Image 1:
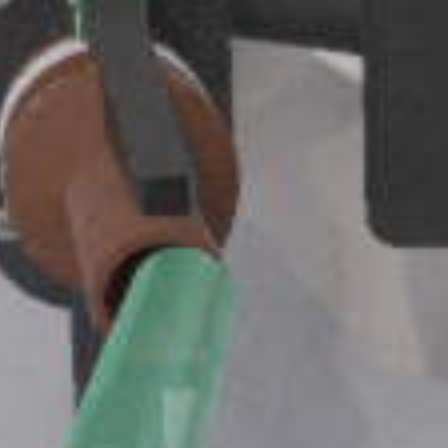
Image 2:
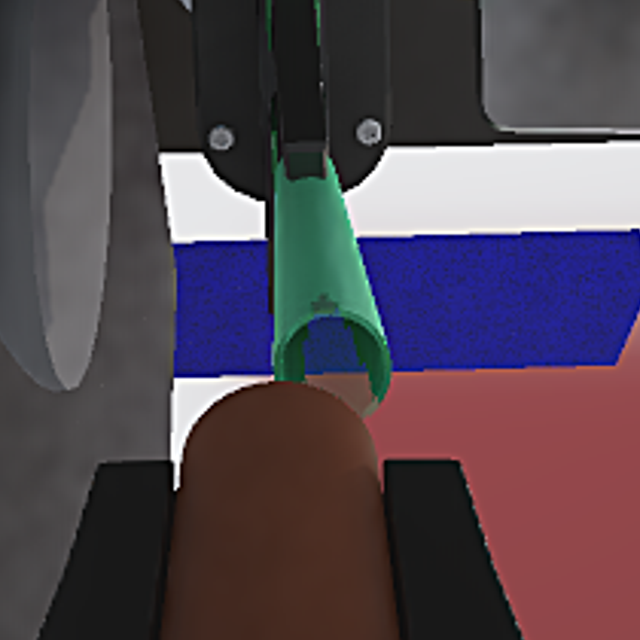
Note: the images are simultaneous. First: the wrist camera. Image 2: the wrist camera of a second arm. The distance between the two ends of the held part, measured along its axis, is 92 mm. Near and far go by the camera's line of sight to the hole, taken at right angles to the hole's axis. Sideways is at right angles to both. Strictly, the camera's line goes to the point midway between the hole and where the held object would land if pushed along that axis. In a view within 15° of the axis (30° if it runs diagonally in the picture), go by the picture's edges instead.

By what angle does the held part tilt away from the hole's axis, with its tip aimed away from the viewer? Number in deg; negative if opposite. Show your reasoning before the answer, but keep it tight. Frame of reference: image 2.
Tip at (332, 368)
50 mm back along its center line: (313, 234)
If it were straight, that would be at (313, 127)
The difference has a component of 101.3 px away from the viewer
At about 7.87 px/mm, that's 101.3 / 7.87 = 12.9 mm
Its tail end leans asin(12.9 / 50) = 15° that way, so its tip points toward the viewer
Answer: -15
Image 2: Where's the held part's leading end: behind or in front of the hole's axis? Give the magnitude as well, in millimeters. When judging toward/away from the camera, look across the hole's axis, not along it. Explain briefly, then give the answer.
Image 2: tip at (332, 368), hole at (279, 465)
Image 1: tip at (183, 297), hole at (162, 299)
Let g be the gap along the axis, d the offset away from image 2's camera, and s the offset to the right in image 2
s ≈ 4.2 mm
In image 2 it looks 6.9 mm out along the axis: 0.59 g - 0.81 d + 0.03 s = 6.9
In image 1 it looks 1.8 mm across the axis (right is positive): -0.95 d + 0.31 s = 1.8
Solving: g = 10.8 mm, d = -0.5 mm
Answer: in front, 0.5 mm
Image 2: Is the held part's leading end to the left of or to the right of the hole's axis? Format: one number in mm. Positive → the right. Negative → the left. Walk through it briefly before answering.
Tip at (332, 368), hole at (279, 465)
Gap along the axis ≈ 10.6 mm
Pushed straight in, it lands at (339, 455)
Its miss has a component of 60.5 px to the right
Scale that way ≈ 14.37 px/mm
Offset = 60.5 / 14.37 = 4.2 mm
Answer: 4.2
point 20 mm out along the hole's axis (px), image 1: (192, 386)
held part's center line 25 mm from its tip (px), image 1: (141, 421)
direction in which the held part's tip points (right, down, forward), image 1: [0.24, -0.22, 0.95]
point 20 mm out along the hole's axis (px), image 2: (278, 314)
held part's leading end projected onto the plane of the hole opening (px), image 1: (167, 256)
